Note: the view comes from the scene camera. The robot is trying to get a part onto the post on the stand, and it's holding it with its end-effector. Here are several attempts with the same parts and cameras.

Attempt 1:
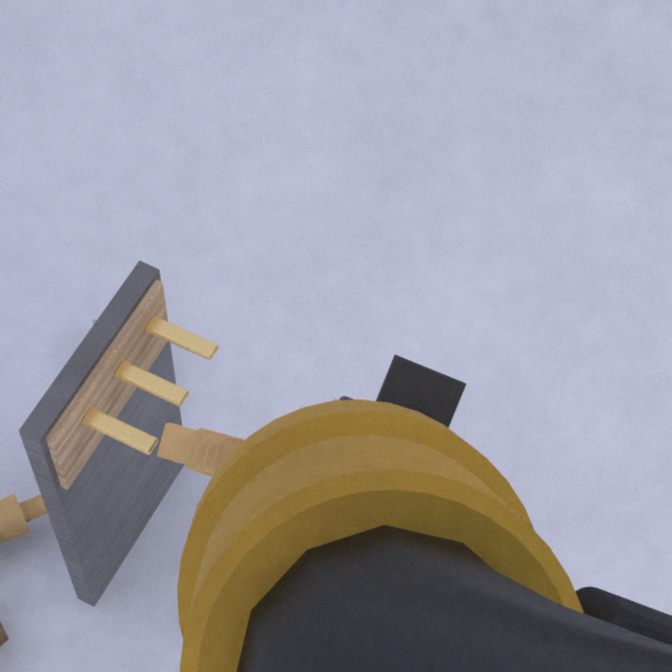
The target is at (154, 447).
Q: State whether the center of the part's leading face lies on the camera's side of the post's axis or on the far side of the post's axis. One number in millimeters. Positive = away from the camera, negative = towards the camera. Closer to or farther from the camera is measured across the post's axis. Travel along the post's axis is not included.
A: -3.6

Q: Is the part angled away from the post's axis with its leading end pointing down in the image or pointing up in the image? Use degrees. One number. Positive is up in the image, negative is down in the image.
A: -8.7
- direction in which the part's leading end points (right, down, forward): [-0.95, -0.27, 0.14]

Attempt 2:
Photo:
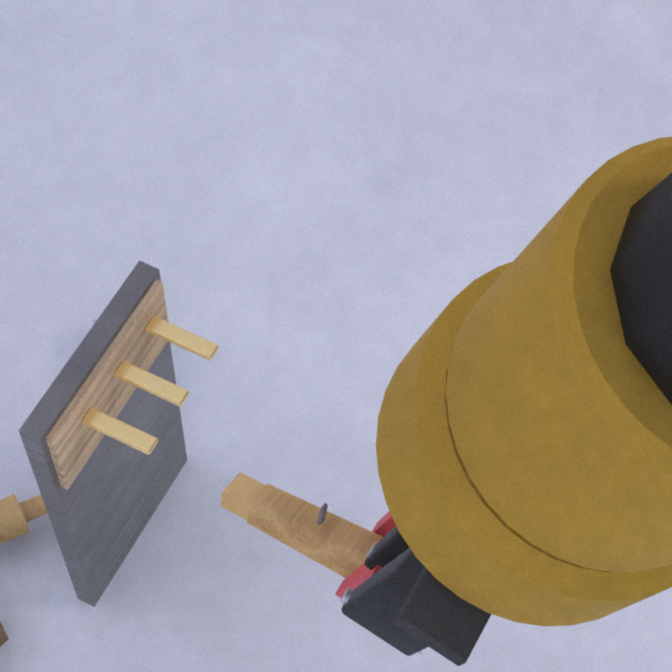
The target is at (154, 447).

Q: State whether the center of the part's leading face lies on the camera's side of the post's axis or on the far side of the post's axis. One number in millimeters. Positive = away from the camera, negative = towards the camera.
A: 1.2

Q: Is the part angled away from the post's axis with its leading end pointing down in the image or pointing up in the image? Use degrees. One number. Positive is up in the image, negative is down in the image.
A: 1.4
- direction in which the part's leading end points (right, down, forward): [-0.87, -0.41, 0.28]

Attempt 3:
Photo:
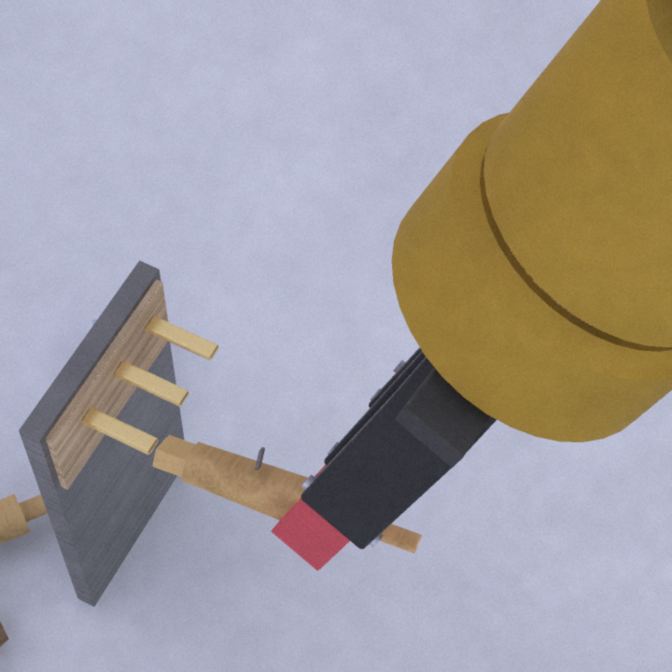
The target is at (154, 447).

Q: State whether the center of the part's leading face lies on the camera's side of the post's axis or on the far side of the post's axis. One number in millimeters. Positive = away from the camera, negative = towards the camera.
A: 0.0

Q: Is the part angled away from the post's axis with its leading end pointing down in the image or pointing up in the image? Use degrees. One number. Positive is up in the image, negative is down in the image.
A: -5.3
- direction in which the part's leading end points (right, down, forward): [-0.93, -0.32, 0.18]

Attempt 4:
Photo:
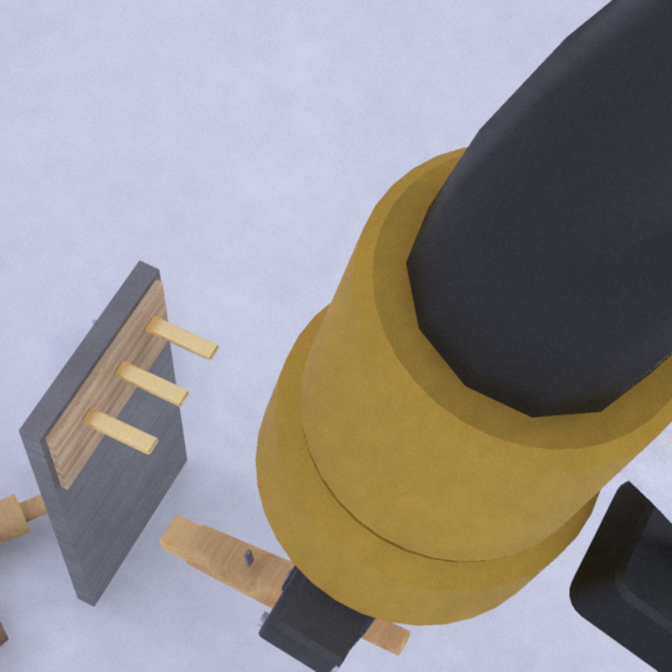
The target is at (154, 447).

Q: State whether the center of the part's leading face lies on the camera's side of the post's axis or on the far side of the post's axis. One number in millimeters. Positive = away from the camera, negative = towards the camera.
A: 21.7

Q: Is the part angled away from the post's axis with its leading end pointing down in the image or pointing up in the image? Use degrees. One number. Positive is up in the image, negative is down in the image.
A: -0.8
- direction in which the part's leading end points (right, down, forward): [-0.87, -0.35, 0.34]

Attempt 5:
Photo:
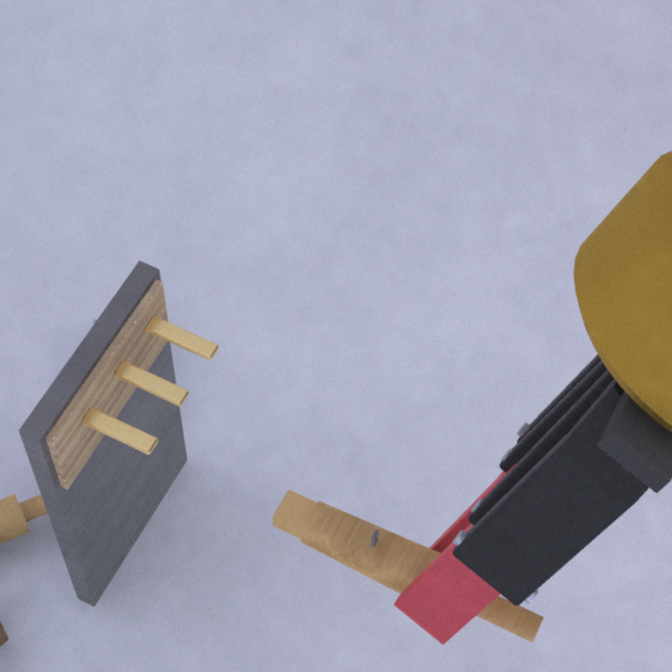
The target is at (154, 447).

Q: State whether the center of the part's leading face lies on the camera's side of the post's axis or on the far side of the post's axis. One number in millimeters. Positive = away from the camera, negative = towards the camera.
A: -0.1

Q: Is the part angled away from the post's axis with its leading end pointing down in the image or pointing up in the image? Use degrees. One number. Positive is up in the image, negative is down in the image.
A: -0.1
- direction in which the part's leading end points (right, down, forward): [-0.89, -0.39, 0.22]

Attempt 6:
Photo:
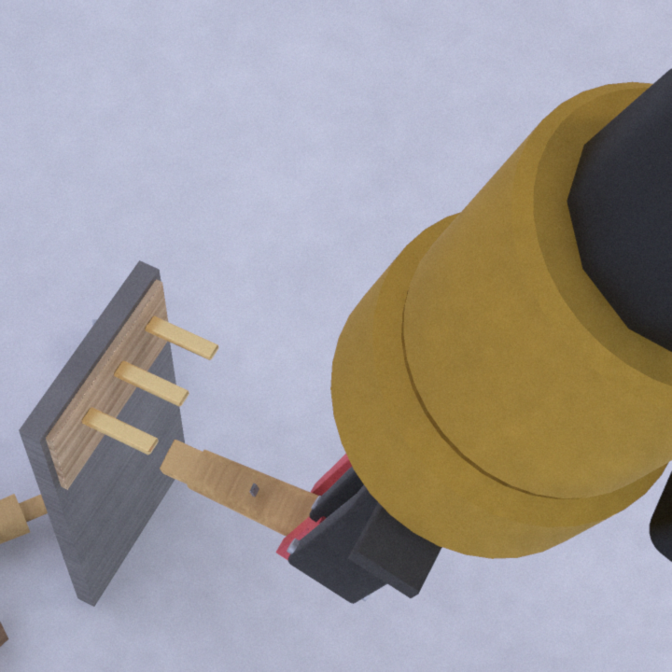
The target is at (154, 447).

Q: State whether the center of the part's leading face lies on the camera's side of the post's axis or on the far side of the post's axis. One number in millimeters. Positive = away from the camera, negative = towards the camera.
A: 5.9

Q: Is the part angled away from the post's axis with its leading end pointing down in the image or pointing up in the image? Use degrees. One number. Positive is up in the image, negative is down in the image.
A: -1.3
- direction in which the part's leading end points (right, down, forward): [-0.90, -0.38, 0.20]

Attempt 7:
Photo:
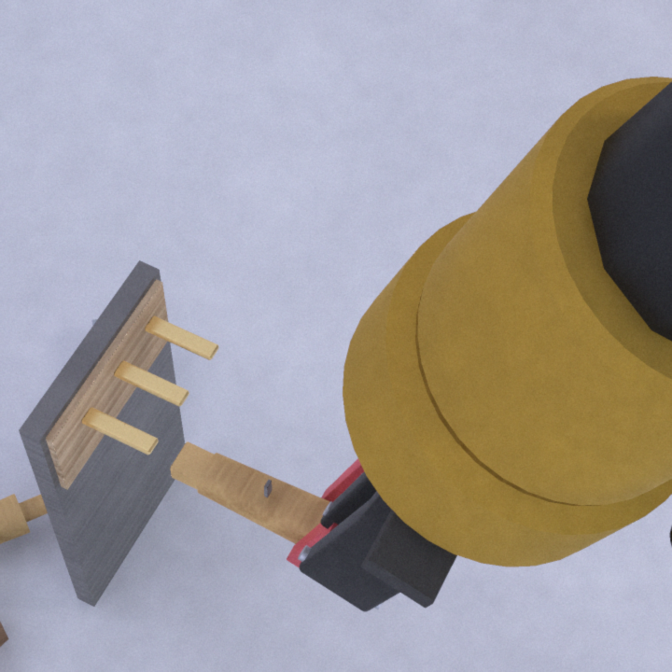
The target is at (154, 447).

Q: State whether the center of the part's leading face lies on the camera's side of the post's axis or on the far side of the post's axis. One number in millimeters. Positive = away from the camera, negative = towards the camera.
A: 0.0

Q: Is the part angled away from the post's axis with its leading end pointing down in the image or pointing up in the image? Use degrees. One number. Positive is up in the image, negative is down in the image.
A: 0.0
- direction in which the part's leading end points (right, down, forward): [-0.89, -0.40, 0.22]

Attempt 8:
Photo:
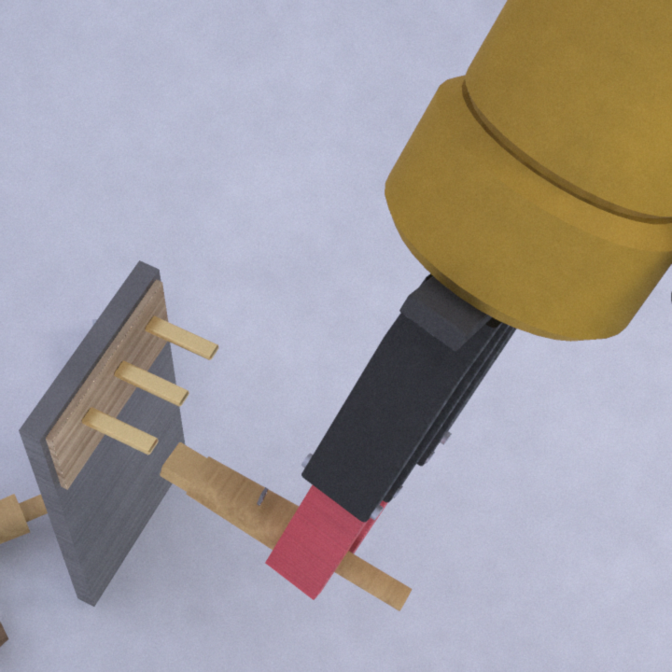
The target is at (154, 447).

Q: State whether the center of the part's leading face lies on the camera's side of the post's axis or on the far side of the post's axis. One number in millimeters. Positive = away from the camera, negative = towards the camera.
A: 0.8

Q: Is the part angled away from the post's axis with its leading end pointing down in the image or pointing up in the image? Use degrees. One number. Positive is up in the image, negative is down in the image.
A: 5.3
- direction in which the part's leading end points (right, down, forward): [-0.86, -0.50, 0.09]
